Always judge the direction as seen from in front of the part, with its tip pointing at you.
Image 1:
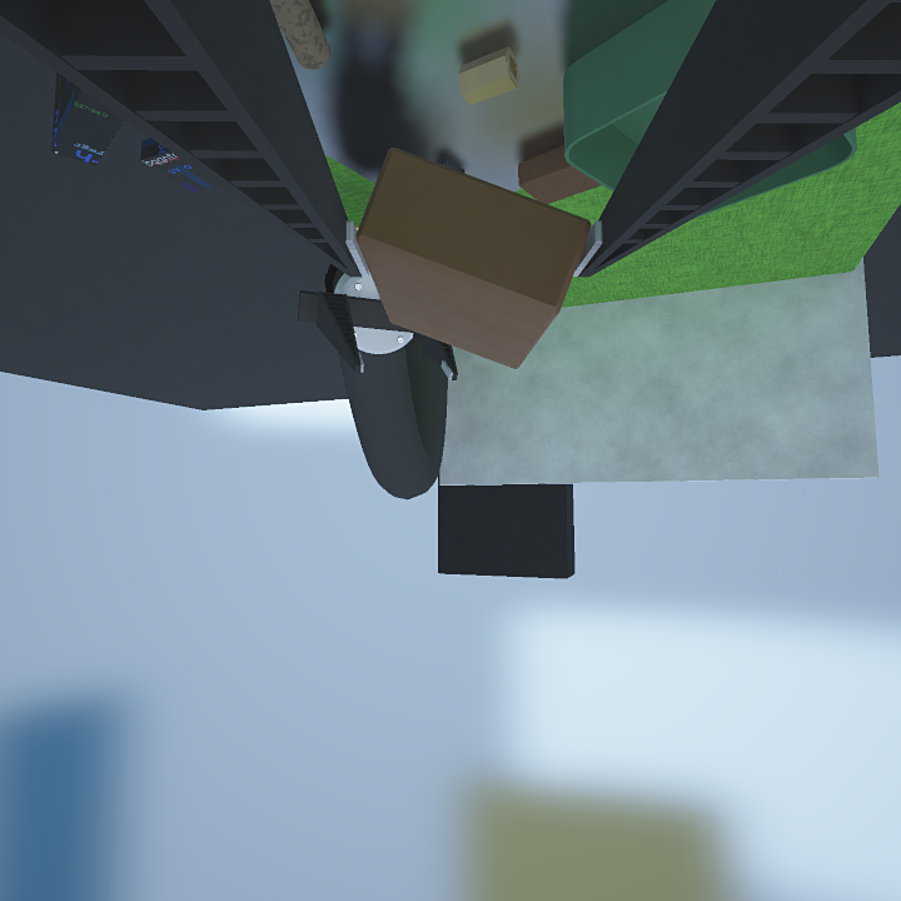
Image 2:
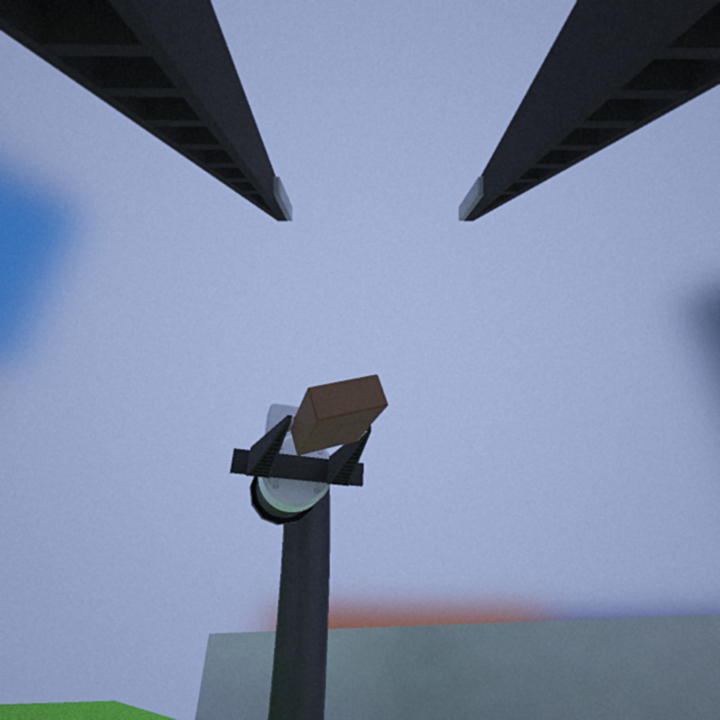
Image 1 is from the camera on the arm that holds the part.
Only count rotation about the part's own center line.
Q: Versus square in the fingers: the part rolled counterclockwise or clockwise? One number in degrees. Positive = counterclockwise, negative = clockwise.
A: 21
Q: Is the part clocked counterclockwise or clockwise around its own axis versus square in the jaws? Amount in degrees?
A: Counterclockwise, 21°
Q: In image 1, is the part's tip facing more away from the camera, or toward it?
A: Away
